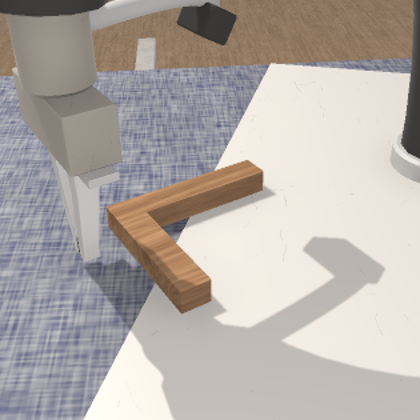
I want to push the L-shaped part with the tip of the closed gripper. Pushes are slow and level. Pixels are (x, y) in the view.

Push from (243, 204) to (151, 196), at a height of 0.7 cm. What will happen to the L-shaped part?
It slides, and turns counterclockwise by about 40° (seen from above).
